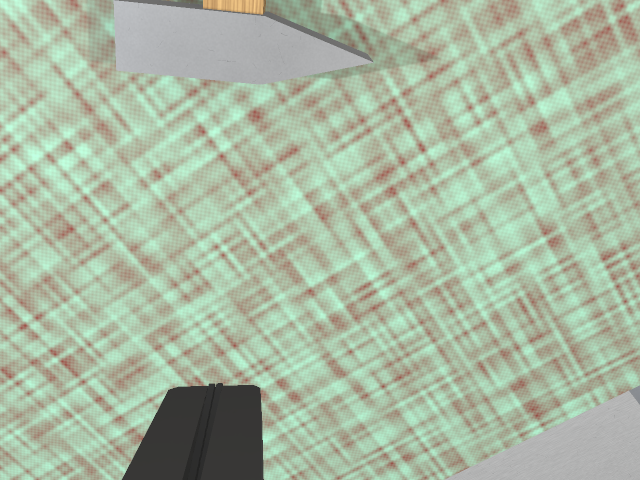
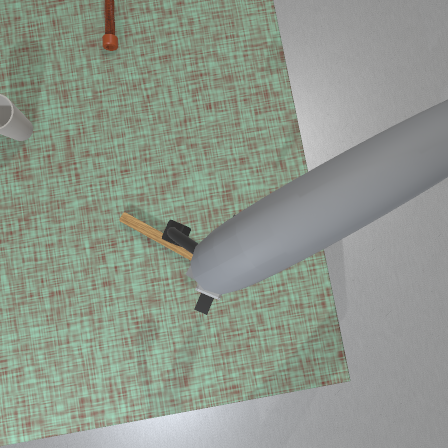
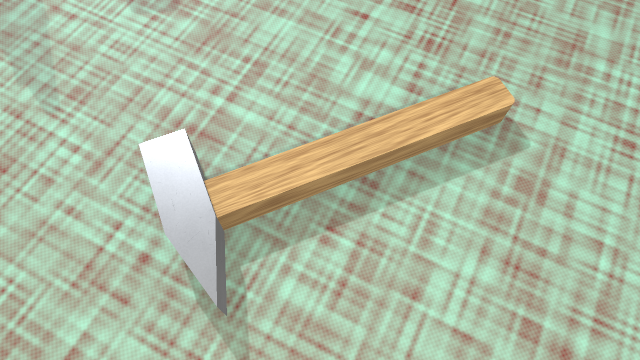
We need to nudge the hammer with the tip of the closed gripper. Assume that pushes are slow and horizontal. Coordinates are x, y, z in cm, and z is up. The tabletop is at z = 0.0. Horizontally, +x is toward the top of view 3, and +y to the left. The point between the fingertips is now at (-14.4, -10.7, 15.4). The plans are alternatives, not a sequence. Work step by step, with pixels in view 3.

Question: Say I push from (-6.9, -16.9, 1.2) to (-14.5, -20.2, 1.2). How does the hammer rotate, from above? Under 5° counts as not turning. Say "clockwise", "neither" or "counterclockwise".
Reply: Center of mass: (209, 199)
Path: (261, 127) to (326, 273)
Looking along the push, its line passes 3.7 cm left of the center of mass.
Pushing on the left turns it clockwise.
Answer: clockwise

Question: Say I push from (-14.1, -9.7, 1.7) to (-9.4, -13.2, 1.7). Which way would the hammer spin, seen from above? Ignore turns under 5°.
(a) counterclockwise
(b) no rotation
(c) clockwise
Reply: Center of mass: (209, 199)
Path: (82, 260) to (180, 165)
Looking along the push, its line passes 2.1 cm left of the center of mass.
Pushing on the left turns it clockwise.
Answer: c

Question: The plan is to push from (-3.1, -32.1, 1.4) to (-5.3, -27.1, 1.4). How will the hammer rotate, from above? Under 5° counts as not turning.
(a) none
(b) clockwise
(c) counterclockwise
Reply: Center of mass: (209, 199)
Path: (537, 71) to (453, 102)
Looking along the push, its line passes 0.2 cm right of the center of mass.
That leaves almost no lever to turn it.
Answer: a
